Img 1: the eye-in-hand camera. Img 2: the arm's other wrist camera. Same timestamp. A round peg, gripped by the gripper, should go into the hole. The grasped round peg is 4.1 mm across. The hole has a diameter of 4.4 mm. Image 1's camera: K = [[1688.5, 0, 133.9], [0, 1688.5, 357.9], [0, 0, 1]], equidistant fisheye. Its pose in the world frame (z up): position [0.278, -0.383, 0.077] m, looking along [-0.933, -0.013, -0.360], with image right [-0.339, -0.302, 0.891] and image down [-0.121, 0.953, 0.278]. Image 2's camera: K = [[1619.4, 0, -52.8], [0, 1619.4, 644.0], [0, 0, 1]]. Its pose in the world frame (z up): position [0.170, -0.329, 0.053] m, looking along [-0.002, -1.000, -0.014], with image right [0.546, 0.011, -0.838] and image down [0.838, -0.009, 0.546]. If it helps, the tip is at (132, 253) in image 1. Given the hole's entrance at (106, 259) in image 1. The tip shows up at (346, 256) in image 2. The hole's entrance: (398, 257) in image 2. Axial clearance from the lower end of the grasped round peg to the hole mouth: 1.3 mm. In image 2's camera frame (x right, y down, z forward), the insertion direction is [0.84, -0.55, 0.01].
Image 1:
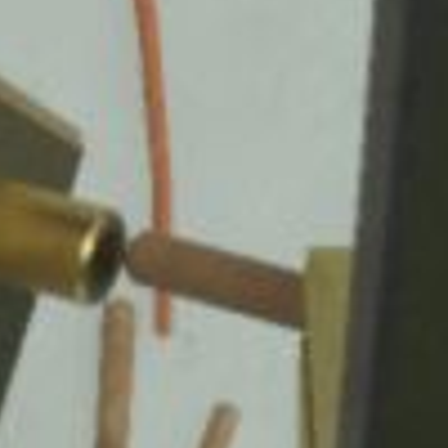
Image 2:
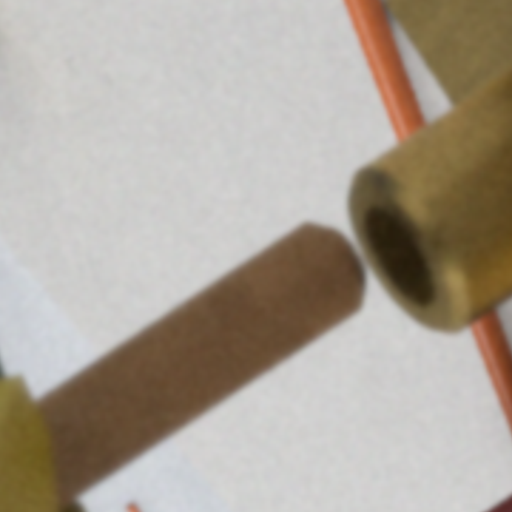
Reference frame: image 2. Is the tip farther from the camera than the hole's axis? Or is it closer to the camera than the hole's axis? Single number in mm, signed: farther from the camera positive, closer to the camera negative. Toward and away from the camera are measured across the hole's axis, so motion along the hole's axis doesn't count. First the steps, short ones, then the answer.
Image 2: tip at (346, 256), hole at (398, 257)
Image 1: tip at (132, 253), hole at (106, 259)
Let g be the gap along the axis, d the offset away from image 2's camera, and s the offset downward in image 2
s ≈ -1.1 mm
In image 2 it looks 1.6 mm out along the axis: 0.93 g + 0.35 d = 1.6
In image 1 it looks -0.9 mm across the axis (down is positive): -0.99 d - 0.13 s = -0.9
Solving: g = 1.3 mm, d = 1.1 mm
Final answer: 1.1

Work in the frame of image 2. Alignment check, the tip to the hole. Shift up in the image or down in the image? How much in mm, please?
Down, 1.1 mm
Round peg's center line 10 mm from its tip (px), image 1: (259, 290)
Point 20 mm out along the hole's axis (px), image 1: (367, 336)
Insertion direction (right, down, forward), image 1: [-0.89, -0.28, 0.36]
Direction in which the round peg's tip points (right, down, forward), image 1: [-0.89, -0.28, 0.37]
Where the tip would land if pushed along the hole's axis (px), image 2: (374, 238)
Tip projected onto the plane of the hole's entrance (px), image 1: (116, 249)

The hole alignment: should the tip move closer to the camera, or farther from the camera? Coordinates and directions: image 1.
Closer

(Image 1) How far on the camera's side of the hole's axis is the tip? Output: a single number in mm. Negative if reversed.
-1.3
